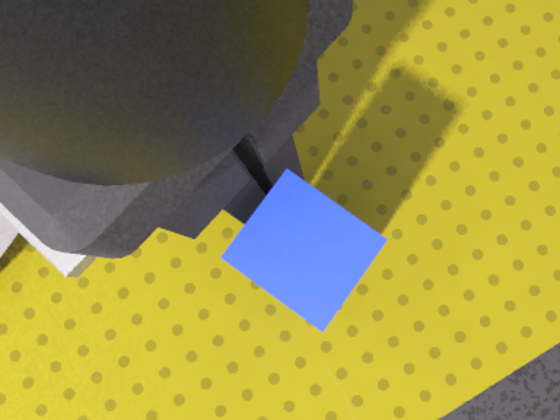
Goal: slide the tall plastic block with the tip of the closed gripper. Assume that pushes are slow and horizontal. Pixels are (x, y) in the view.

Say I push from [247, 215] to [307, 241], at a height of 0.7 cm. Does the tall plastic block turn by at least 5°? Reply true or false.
true
